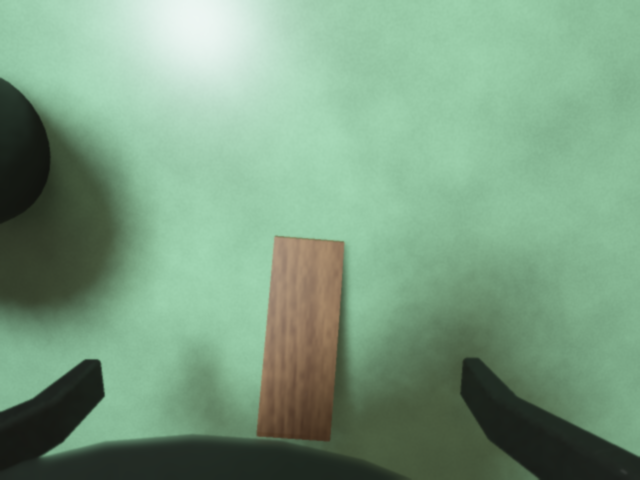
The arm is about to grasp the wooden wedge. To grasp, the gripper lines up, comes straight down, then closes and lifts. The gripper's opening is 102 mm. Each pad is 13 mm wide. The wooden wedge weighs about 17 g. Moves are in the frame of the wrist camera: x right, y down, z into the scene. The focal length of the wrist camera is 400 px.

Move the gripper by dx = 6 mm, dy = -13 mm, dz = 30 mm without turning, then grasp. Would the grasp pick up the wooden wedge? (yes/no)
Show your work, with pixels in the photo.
Open fingertips: (164, 313) and (447, 312)
Their height above the table: 19 mm
Way in: clear.
Between the pads: nothing. They close 6 mm short of it.
Answer: no
